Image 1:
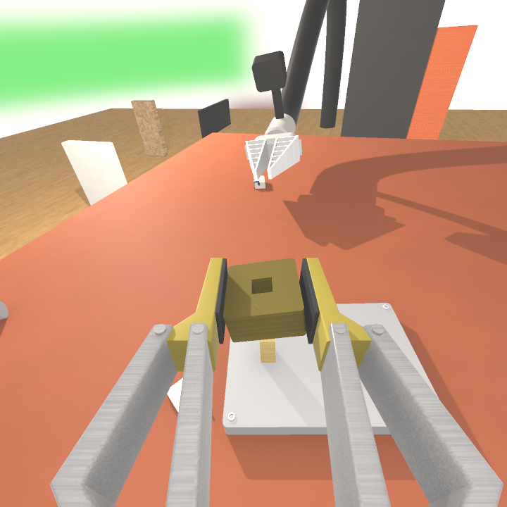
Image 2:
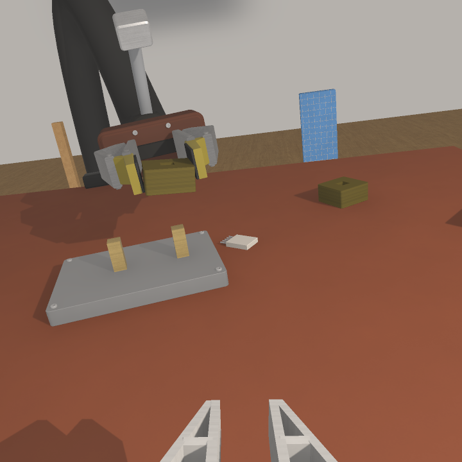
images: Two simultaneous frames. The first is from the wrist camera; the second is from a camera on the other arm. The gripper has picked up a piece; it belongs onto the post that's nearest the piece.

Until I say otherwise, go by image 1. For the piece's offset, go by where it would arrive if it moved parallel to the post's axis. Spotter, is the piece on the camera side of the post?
Yes
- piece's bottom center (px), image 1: [267, 309]
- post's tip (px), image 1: [267, 334]
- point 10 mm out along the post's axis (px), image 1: [266, 325]
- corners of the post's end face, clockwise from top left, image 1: [259, 328], [274, 328], [275, 341], [259, 341]
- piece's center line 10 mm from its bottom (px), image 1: [264, 298]
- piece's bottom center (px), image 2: [168, 187]
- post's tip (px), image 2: [177, 227]
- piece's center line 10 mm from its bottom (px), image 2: [167, 175]
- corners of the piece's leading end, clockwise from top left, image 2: [143, 184], [189, 180], [196, 191], [145, 196]
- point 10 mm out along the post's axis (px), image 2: [175, 215]
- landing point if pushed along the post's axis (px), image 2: [176, 224]
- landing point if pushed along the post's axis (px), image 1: [268, 342]
